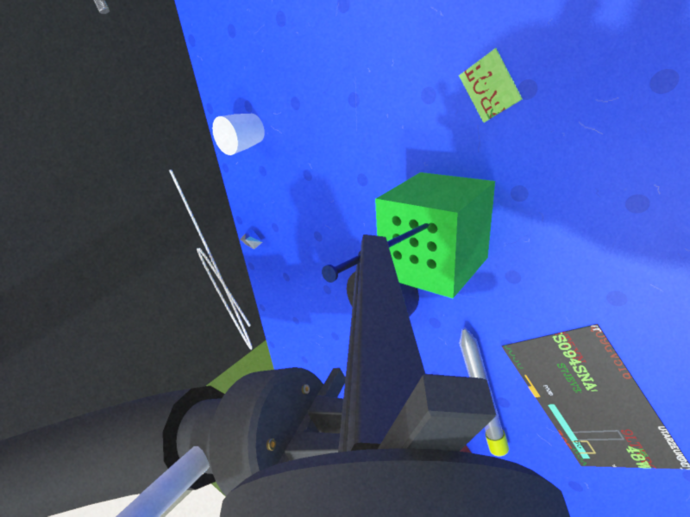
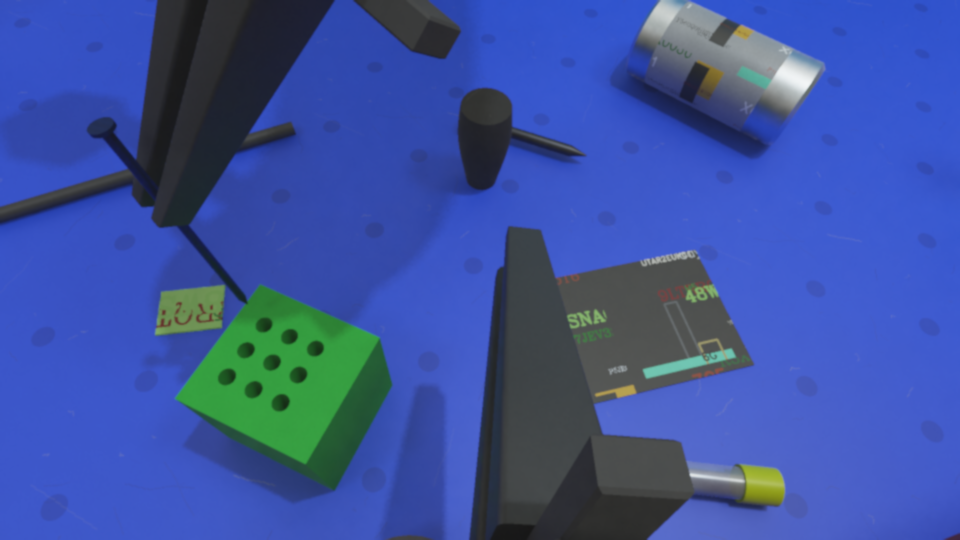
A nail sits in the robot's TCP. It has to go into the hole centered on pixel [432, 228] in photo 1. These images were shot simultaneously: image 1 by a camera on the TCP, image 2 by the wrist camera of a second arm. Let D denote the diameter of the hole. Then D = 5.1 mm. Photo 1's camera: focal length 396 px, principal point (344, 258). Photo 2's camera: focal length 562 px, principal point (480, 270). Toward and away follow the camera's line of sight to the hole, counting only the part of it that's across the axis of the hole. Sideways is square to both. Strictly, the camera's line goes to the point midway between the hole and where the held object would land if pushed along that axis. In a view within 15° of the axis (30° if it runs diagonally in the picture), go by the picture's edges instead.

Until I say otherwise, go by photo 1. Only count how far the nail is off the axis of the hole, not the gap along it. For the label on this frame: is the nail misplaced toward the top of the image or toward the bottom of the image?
Top
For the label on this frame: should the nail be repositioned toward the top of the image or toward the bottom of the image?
Bottom
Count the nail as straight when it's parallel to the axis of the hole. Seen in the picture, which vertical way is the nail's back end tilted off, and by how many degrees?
Up, 6°
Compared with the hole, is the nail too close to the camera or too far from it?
Too close
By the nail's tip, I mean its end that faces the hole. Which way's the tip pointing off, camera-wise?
Away from the camera.
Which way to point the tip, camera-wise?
Toward the camera.
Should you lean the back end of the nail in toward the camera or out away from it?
away
